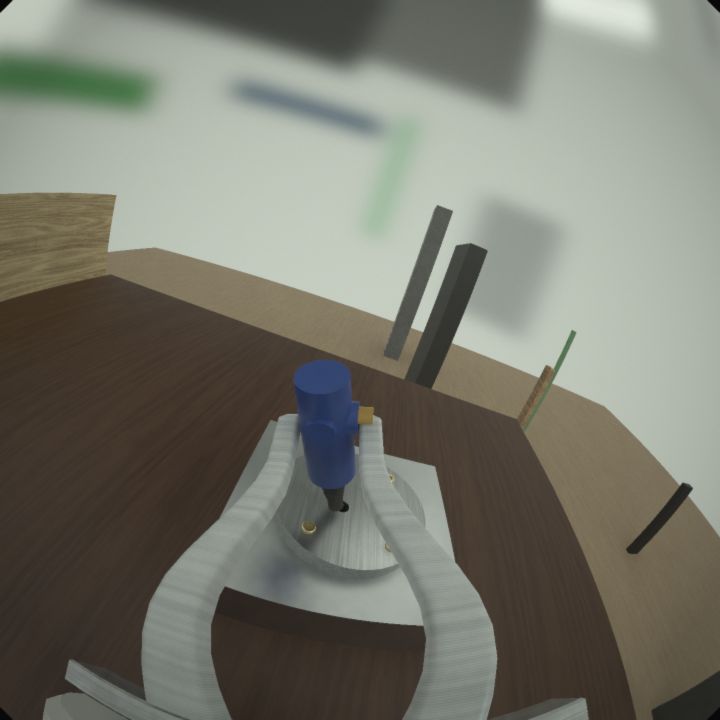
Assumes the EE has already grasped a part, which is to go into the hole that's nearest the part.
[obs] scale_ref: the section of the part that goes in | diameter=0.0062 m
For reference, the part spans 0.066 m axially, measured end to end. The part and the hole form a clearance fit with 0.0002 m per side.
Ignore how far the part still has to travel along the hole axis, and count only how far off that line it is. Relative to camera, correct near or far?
Far
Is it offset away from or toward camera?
Toward
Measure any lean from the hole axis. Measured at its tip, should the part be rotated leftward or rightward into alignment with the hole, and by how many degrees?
Leftward, 14°
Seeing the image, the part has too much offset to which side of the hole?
The left
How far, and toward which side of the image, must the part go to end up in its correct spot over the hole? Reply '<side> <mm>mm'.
right 2mm
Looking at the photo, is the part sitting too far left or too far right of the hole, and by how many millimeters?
Too far left, 2 mm
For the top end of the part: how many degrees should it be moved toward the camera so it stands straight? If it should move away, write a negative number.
-16°
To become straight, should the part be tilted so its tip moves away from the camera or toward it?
It should be tilted so its tip moves toward the camera.
